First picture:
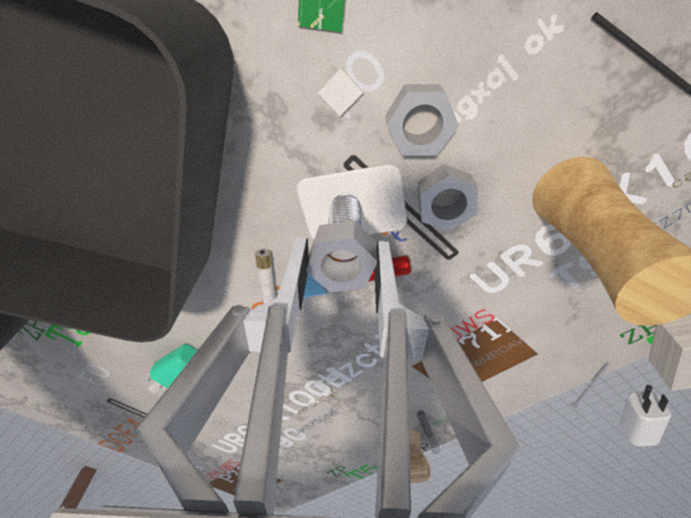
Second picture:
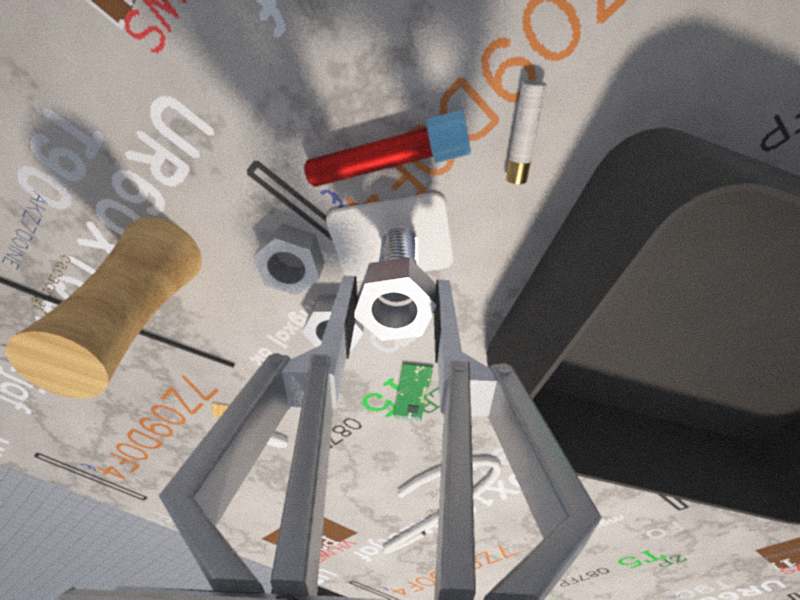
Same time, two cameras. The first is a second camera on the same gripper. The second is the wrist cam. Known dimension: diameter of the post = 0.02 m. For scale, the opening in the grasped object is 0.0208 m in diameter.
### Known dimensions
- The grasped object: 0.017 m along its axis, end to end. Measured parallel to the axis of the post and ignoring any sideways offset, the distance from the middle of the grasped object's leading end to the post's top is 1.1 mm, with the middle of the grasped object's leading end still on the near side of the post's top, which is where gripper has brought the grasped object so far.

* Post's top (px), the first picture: (343, 246)
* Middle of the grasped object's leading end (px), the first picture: (342, 247)
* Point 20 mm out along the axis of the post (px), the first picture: (341, 269)
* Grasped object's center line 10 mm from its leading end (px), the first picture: (341, 258)
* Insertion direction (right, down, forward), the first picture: [0.04, -0.60, 0.80]
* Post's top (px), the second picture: (396, 286)
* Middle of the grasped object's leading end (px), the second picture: (396, 288)
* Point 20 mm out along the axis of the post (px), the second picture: (394, 313)
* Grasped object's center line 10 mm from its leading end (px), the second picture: (395, 301)
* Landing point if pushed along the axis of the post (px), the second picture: (396, 286)
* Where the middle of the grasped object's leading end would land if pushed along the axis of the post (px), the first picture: (342, 246)
